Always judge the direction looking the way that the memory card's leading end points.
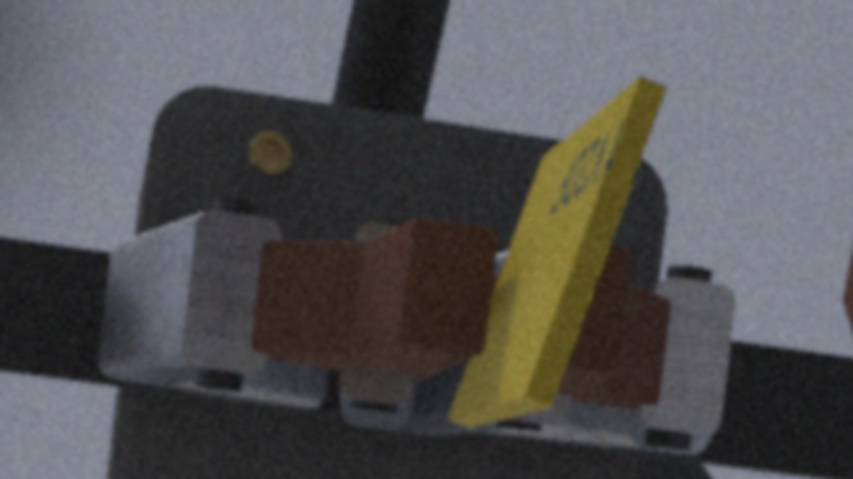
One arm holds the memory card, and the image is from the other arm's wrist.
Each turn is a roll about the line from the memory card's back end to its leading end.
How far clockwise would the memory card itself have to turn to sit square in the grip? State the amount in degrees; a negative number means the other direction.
13
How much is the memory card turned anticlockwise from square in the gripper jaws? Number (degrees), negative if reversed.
13
